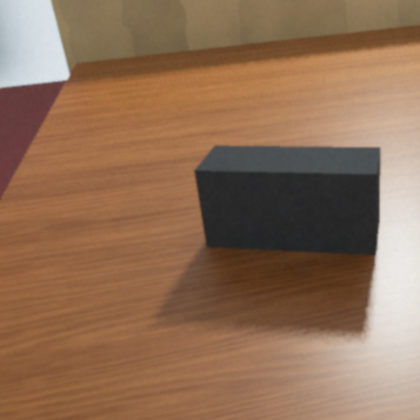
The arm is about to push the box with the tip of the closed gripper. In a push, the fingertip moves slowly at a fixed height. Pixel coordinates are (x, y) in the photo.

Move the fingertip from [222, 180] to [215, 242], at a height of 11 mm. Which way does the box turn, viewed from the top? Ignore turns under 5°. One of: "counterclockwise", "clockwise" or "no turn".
counterclockwise
